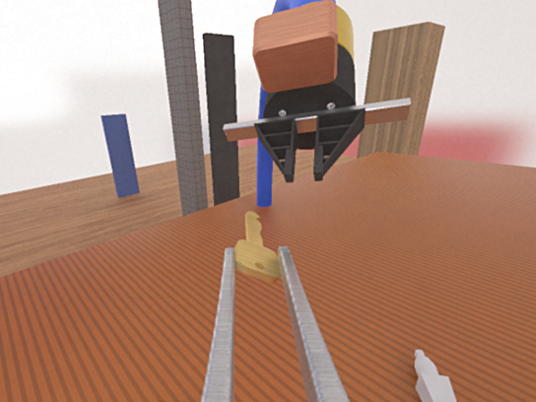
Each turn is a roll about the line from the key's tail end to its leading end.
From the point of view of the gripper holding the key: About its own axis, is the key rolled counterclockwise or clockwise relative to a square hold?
Clockwise
